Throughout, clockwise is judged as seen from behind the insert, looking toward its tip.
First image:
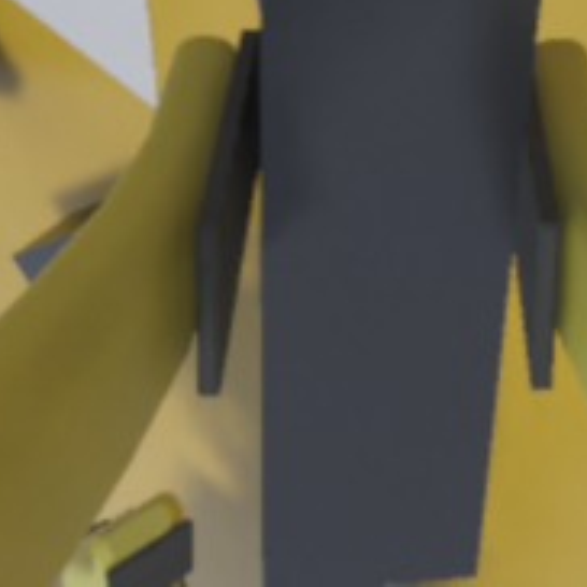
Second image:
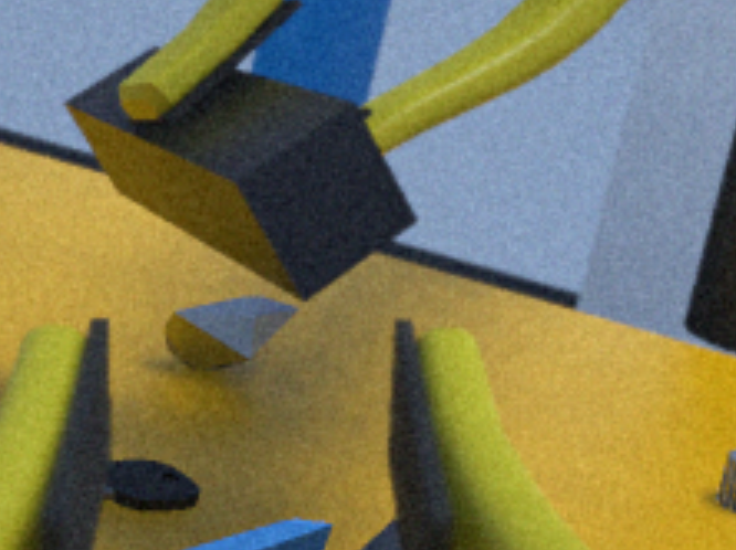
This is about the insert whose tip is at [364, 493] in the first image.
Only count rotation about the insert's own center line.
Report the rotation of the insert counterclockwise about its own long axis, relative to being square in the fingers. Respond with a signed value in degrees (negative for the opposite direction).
5
